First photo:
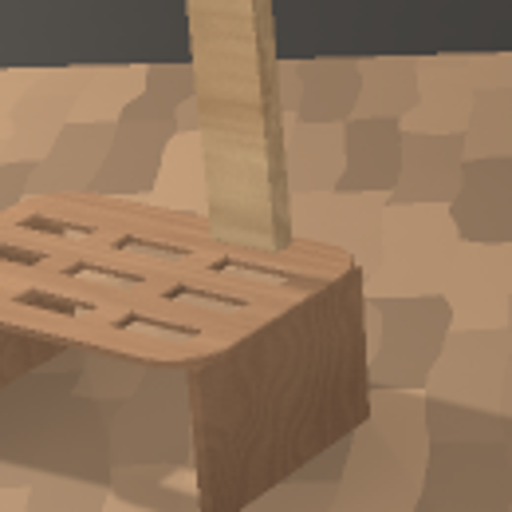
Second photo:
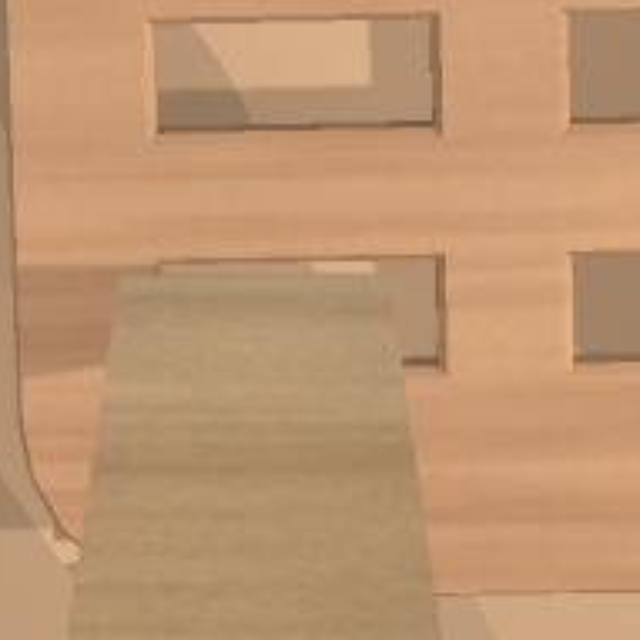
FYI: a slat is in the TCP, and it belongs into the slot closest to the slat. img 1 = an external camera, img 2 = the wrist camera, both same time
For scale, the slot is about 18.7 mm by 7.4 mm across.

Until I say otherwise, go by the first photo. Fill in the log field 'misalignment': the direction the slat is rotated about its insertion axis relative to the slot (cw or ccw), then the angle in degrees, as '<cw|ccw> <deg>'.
cw 2
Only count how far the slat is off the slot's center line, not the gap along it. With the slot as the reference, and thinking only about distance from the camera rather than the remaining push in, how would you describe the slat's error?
Closer to the camera than the target
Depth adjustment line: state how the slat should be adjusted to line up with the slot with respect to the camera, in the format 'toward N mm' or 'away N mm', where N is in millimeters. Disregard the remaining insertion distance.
away 4 mm
